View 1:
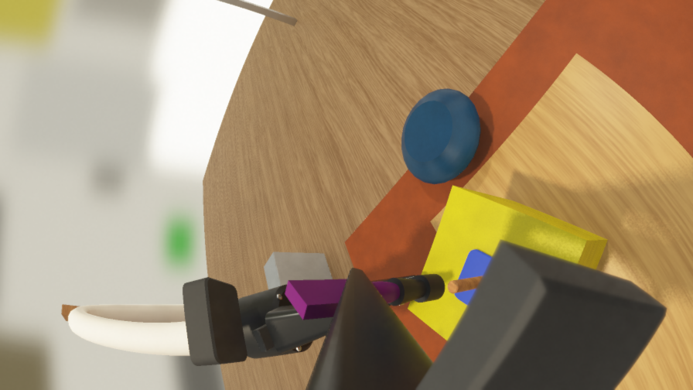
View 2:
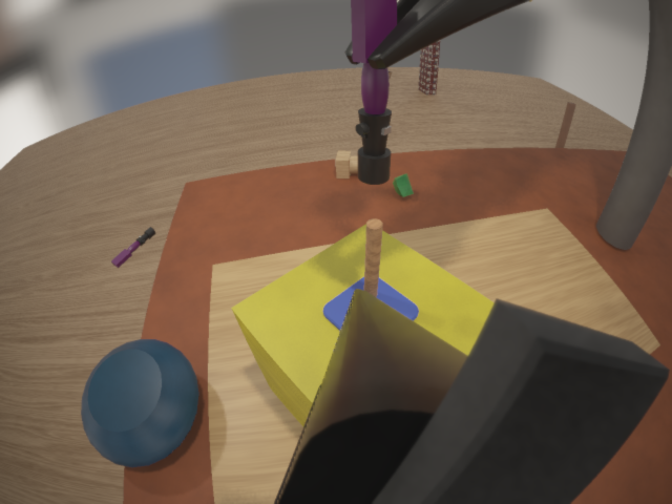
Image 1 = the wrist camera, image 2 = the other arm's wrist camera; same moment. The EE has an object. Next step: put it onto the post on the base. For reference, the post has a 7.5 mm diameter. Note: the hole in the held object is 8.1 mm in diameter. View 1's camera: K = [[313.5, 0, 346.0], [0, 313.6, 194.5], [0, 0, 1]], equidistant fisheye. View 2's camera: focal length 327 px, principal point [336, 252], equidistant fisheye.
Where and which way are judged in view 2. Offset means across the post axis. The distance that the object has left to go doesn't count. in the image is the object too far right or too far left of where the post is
too far left
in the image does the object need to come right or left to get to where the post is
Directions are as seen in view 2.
right
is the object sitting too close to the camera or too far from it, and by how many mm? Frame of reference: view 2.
too far from the camera, 4.3 mm
